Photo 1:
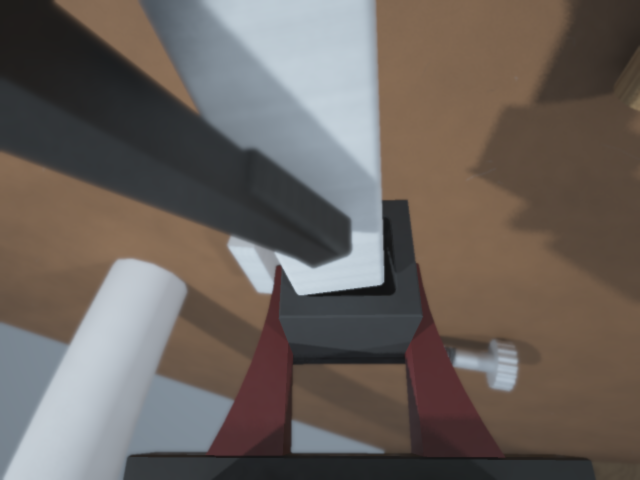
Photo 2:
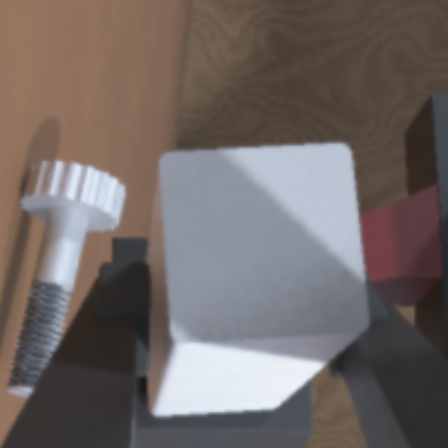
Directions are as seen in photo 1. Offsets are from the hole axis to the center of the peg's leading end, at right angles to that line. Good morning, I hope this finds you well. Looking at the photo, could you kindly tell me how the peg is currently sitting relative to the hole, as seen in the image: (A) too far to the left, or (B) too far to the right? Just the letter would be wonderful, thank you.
A
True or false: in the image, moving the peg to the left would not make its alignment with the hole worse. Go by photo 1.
False
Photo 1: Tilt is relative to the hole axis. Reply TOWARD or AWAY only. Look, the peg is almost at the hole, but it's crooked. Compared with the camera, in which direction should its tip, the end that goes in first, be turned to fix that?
TOWARD
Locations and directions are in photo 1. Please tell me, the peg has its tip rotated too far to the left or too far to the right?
Too far to the right.
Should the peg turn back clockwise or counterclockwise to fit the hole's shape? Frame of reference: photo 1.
clockwise
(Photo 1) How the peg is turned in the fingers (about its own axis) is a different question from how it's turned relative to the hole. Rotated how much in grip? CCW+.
+5°
